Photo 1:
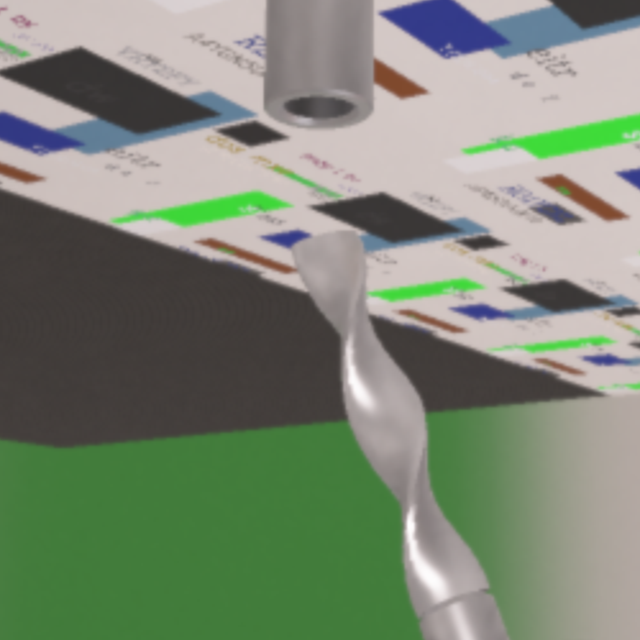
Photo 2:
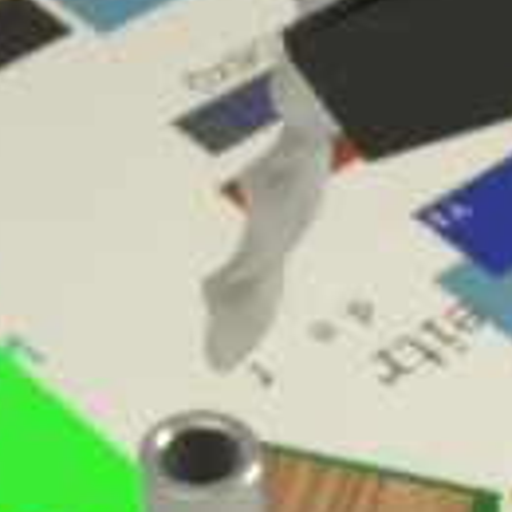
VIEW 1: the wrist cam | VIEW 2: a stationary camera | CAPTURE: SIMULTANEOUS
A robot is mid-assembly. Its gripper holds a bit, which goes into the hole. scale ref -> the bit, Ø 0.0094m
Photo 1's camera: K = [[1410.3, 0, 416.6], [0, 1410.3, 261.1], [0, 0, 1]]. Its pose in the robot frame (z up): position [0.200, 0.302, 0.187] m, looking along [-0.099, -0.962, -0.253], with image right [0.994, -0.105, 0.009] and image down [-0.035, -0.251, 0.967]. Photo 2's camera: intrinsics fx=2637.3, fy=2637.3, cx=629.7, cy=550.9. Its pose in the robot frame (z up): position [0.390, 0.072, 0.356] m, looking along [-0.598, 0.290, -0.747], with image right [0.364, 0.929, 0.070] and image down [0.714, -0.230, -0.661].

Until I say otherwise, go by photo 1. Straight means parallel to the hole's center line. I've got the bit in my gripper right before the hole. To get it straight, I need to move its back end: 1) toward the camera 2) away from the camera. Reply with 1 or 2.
2
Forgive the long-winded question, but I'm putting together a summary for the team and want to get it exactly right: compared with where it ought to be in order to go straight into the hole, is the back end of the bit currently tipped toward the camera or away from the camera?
Toward
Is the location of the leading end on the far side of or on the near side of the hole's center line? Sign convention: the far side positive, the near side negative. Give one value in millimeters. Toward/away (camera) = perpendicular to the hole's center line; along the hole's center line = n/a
-3.6
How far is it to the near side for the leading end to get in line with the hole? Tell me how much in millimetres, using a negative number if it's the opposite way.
-3.6
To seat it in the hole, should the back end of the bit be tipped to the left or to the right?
left
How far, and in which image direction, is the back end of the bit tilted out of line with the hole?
18° to the right
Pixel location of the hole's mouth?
(318, 111)
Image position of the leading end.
(324, 240)
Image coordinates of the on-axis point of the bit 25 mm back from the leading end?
(384, 408)
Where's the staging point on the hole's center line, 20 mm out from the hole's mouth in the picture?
(317, 250)
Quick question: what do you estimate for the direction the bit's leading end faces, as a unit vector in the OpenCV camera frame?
[-0.33, -0.85, 0.40]
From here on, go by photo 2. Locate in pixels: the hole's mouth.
(199, 451)
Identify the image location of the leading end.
(222, 339)
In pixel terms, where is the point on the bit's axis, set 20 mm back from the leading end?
(255, 253)
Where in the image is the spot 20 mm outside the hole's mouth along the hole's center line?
(190, 334)
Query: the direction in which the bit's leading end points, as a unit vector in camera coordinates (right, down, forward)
[-0.31, 0.41, 0.86]
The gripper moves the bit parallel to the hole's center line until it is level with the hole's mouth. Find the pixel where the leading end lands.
(229, 454)
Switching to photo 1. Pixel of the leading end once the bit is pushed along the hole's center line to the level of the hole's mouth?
(325, 102)
